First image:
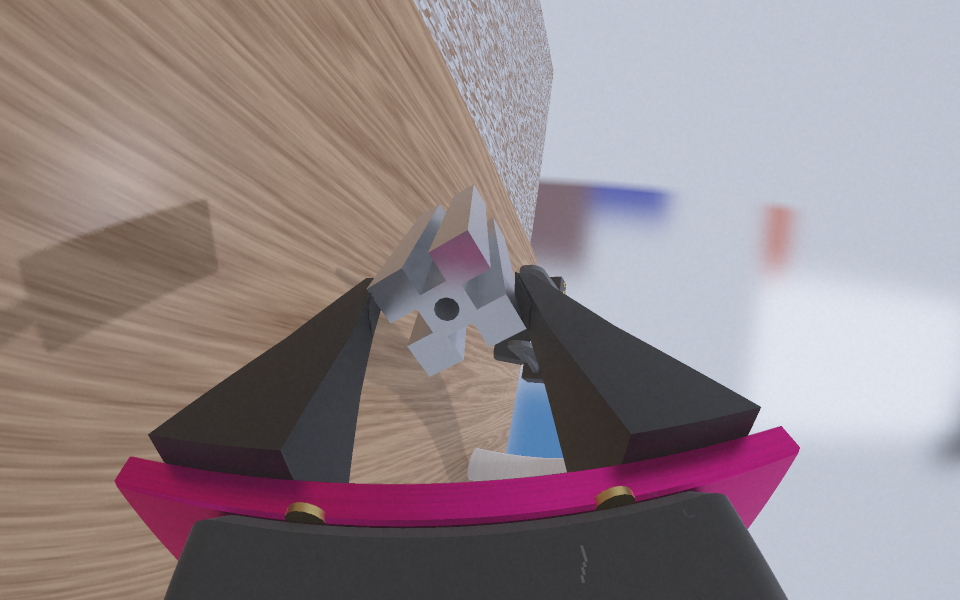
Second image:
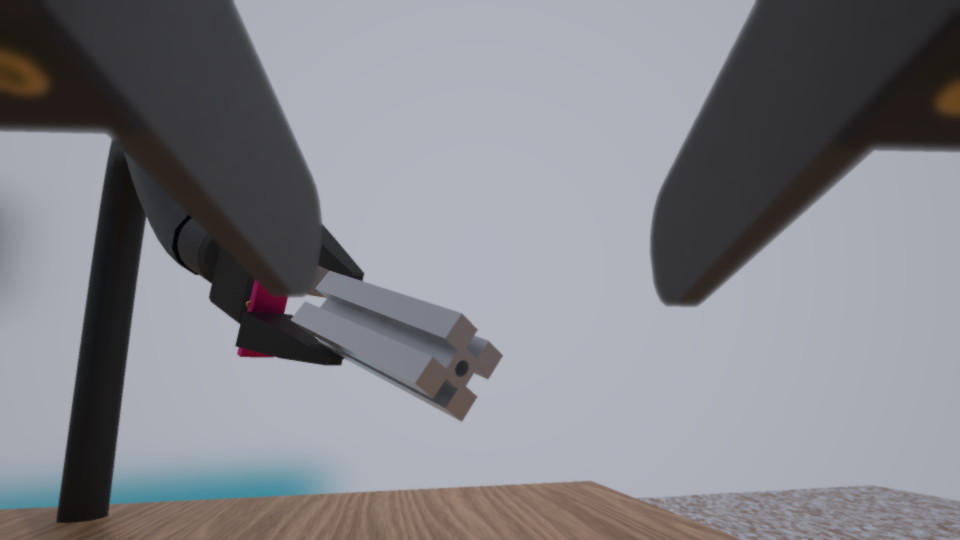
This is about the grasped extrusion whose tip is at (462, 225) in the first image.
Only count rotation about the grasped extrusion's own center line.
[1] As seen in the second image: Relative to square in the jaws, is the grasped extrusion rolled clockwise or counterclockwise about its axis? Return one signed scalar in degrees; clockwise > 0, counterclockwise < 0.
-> 30
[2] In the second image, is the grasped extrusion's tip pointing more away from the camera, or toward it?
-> toward
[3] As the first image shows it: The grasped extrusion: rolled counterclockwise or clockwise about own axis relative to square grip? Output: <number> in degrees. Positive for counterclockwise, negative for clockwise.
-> 30
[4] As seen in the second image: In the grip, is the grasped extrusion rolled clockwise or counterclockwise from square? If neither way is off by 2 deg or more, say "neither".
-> clockwise
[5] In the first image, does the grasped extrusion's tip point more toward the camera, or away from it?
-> away
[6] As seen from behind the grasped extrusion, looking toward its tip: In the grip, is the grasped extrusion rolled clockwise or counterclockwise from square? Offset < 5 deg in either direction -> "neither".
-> counterclockwise
